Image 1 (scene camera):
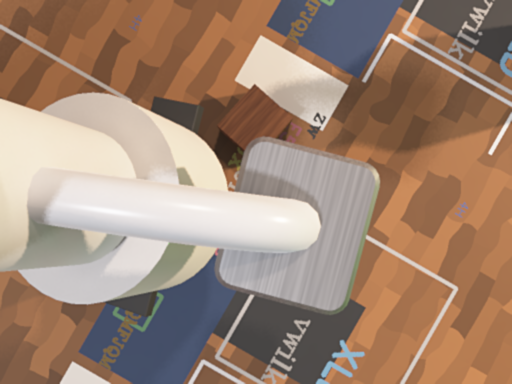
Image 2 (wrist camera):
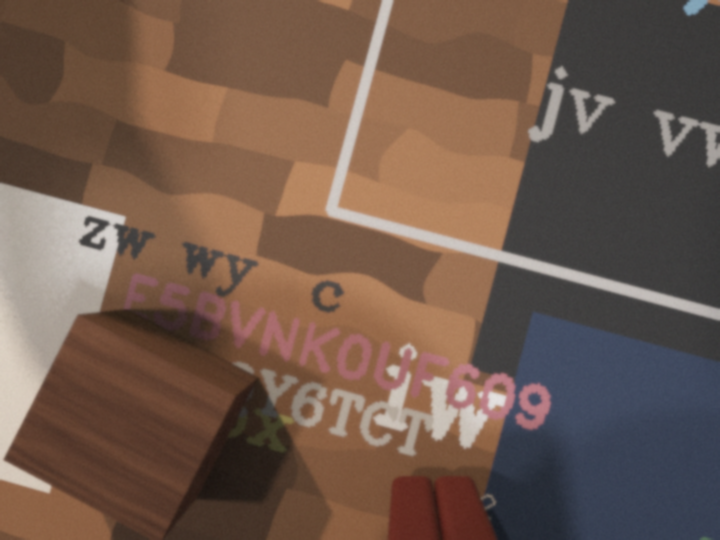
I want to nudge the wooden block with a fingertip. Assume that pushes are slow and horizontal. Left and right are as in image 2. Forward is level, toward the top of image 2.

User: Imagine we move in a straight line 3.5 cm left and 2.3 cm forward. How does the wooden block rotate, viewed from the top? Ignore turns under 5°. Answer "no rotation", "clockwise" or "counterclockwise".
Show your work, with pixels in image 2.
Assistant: The push goes from (432, 502) to (239, 373).
In image 2, it goes mostly left.
The center of mass is at (141, 414). Projected to the push's height, it's at (153, 408).
The push's line passes above the center of mass.
Pushing left, above the center of mass, turns it counterclockwise.
Answer: counterclockwise
